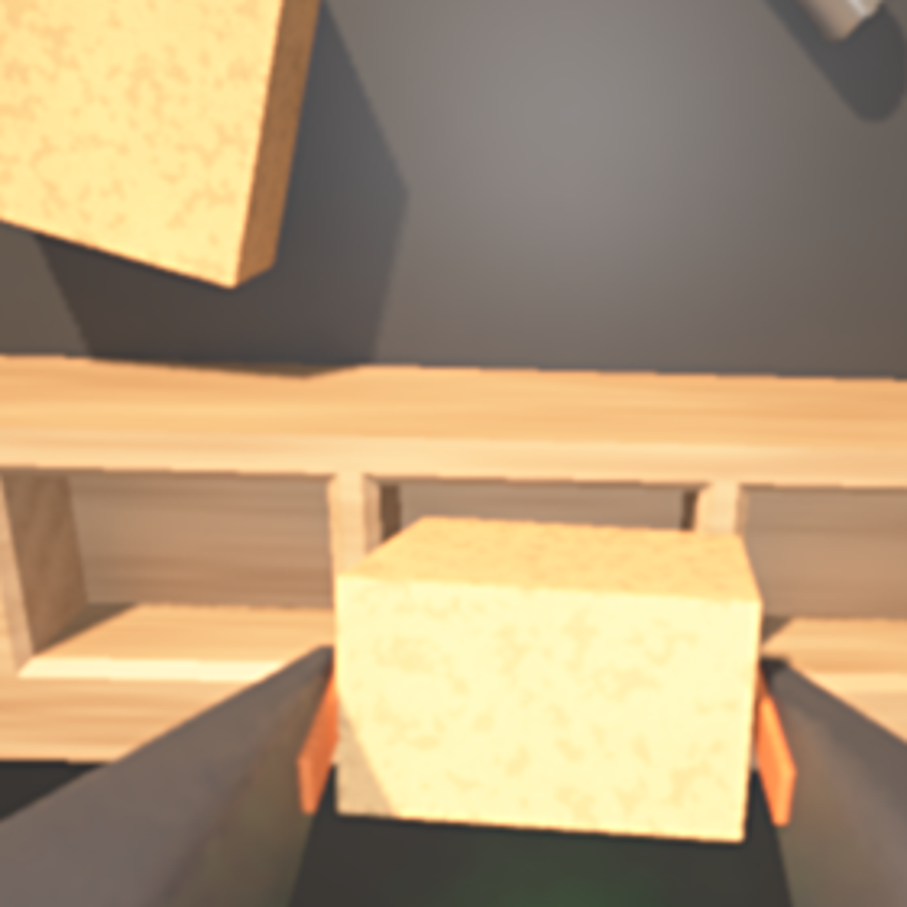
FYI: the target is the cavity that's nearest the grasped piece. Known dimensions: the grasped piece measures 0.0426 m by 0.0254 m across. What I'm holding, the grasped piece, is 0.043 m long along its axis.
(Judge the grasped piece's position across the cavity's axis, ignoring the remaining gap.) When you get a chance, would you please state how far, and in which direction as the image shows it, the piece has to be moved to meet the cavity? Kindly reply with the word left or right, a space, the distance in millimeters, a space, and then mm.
left 5.6 mm
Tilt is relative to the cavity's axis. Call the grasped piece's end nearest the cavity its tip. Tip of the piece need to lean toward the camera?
Yes
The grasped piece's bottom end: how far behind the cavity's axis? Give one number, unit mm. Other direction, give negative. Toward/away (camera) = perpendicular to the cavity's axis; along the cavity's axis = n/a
0.4
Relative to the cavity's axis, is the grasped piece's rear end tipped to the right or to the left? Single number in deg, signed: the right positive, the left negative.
-6
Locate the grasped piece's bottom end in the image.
[576, 617]
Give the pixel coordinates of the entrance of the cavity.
[538, 585]
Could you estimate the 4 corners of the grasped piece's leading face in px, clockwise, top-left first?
[424, 517], [739, 535], [725, 715], [423, 695]
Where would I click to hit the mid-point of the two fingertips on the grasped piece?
[550, 672]
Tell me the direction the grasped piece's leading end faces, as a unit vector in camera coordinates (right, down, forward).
[0.07, -0.25, 0.97]
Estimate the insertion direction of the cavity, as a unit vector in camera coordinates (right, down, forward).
[-0.02, -0.41, 0.91]
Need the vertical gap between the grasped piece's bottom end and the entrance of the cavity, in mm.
10.7 mm
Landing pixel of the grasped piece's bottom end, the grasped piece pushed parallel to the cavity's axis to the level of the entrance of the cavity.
[576, 588]
